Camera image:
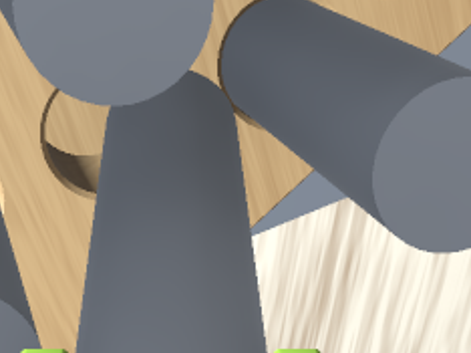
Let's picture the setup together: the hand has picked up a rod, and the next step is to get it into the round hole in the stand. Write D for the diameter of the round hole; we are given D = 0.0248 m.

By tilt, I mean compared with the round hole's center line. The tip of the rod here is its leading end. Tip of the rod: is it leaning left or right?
Right.
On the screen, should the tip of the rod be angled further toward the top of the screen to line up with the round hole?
No
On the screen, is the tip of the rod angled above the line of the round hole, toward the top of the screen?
Yes
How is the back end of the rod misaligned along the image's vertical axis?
Tilted down
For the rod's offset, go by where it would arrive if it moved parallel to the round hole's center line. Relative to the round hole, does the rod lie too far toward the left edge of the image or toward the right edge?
It lies too far toward the right edge.
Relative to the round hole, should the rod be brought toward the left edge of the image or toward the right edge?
It should be brought toward the left edge.
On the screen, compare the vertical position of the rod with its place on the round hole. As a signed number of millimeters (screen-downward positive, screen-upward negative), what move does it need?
+2 mm
